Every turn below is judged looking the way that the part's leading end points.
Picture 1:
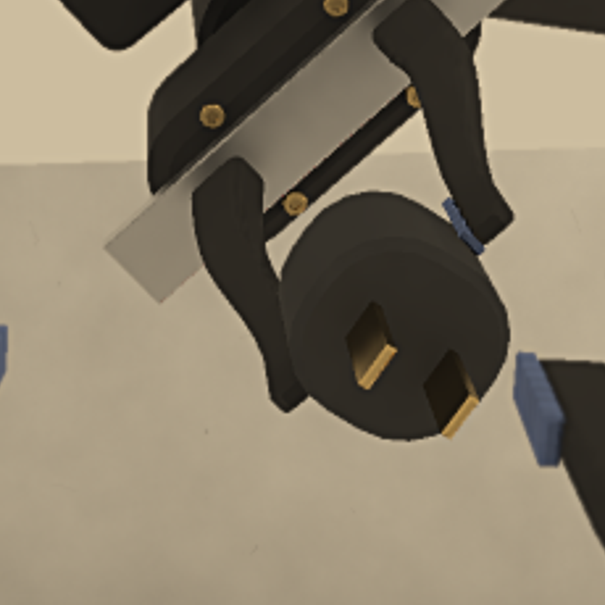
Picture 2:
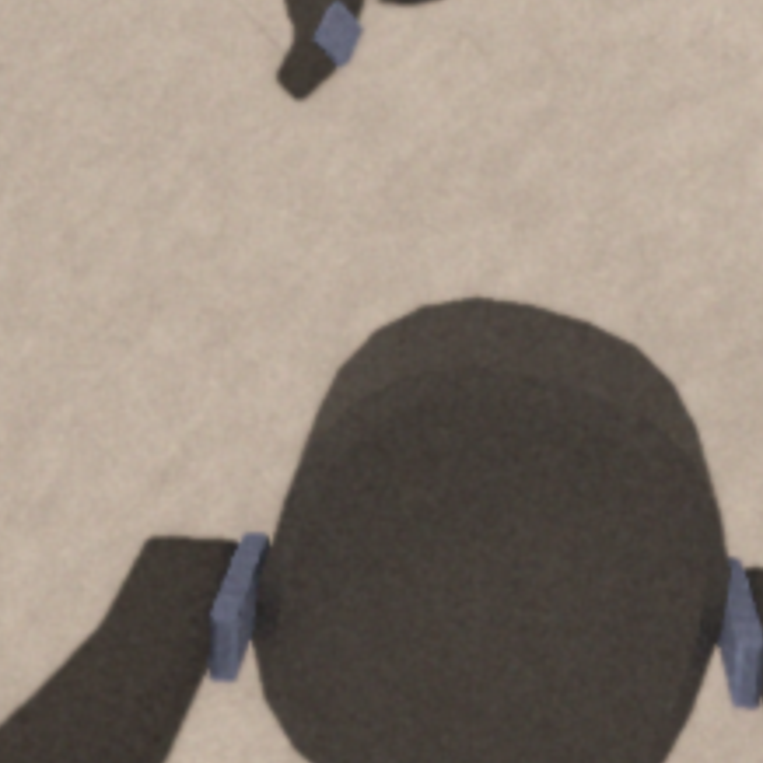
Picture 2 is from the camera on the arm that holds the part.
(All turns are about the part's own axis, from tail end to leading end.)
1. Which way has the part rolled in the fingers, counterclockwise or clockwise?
clockwise
